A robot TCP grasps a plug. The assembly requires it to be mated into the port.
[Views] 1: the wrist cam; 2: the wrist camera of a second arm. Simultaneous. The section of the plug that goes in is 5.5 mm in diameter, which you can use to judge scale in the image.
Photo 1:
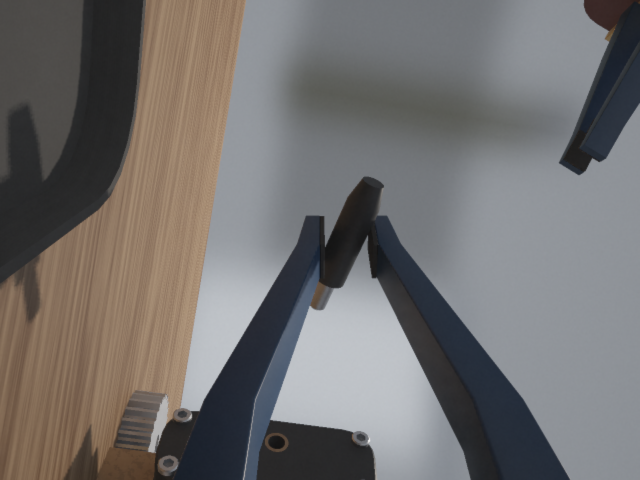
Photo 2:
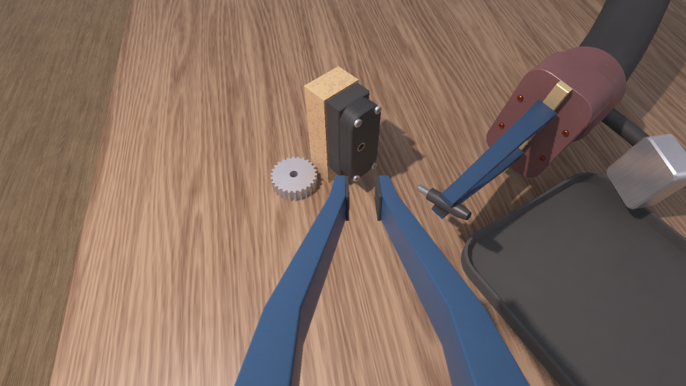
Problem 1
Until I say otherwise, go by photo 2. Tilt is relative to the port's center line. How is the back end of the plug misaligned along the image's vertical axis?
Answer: Tilted up
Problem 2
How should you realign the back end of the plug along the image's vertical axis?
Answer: Tilt it down
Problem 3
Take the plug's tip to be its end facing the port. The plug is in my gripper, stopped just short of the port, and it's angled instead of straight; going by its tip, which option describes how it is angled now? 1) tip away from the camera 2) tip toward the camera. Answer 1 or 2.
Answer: 1
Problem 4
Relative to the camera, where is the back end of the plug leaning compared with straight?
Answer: Toward the camera
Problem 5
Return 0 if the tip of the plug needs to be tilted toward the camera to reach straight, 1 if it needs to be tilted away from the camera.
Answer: 0
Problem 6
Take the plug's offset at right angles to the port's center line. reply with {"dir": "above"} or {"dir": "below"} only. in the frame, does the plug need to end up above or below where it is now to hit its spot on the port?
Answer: {"dir": "below"}
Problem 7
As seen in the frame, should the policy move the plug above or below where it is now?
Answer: Below
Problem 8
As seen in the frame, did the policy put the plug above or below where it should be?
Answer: Above
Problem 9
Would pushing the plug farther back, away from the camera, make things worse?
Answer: No
